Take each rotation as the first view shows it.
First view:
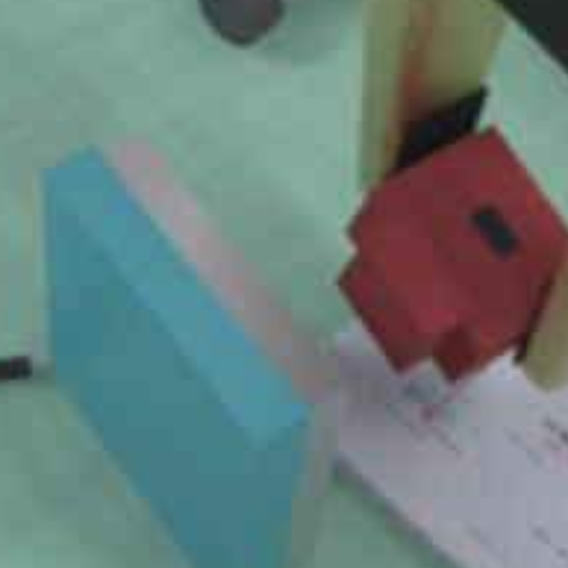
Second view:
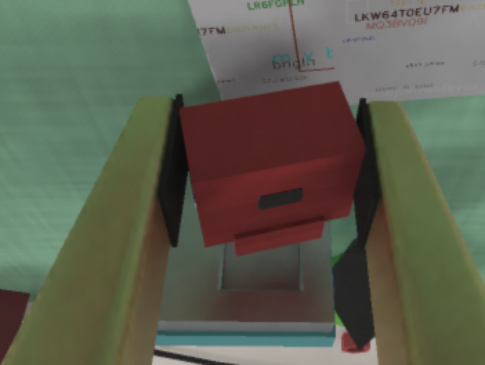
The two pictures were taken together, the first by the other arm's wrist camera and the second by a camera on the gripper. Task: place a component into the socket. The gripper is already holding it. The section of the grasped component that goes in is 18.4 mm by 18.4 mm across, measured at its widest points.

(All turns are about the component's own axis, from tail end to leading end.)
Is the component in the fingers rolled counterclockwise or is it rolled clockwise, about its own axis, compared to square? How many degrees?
clockwise, 14 deg
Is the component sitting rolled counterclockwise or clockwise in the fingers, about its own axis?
clockwise
